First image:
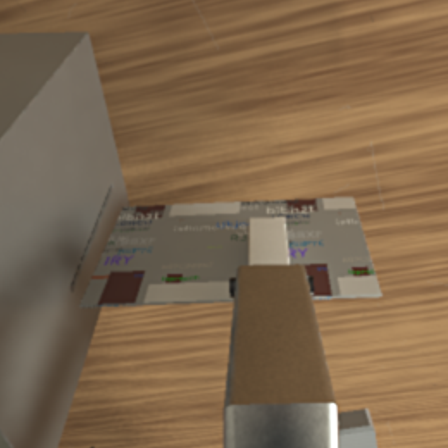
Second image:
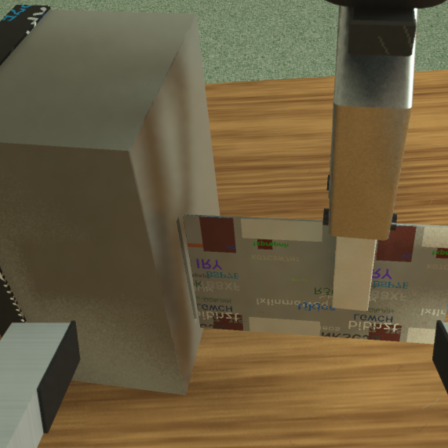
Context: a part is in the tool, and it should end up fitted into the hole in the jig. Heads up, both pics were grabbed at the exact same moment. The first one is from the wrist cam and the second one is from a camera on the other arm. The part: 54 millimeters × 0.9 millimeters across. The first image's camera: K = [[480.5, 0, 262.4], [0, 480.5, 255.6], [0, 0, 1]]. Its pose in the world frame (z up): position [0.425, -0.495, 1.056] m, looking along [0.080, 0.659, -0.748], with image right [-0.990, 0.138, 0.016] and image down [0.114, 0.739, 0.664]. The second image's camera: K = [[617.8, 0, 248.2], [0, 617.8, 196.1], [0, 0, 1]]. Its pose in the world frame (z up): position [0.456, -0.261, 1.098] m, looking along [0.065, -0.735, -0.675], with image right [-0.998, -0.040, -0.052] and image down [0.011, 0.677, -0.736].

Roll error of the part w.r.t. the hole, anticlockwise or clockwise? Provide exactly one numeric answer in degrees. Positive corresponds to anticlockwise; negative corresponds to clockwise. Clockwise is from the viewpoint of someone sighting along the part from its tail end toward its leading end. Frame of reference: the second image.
-4.5
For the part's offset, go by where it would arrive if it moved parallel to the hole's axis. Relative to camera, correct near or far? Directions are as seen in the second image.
Far
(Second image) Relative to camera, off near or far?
Near
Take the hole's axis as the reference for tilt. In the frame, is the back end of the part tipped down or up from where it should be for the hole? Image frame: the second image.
up
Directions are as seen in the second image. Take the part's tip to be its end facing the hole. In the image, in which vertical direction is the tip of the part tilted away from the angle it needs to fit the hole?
Down
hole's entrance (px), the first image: x=94, y=230
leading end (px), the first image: x=104, y=250
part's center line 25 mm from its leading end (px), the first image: x=179, y=247
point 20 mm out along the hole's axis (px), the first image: x=154, y=229
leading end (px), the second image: x=192, y=275
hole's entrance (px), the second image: x=187, y=274
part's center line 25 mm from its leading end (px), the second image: x=264, y=279
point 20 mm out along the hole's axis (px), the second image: x=242, y=279
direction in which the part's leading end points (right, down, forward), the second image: [-0.99, -0.04, 0.14]
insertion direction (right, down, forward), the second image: [-0.98, -0.07, 0.16]
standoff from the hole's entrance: 3.4 mm
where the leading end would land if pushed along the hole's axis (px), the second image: x=182, y=274
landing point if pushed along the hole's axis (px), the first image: x=94, y=250
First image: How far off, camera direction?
1.2 mm too close to the camera.
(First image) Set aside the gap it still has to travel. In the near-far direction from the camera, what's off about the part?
It's too near the camera.
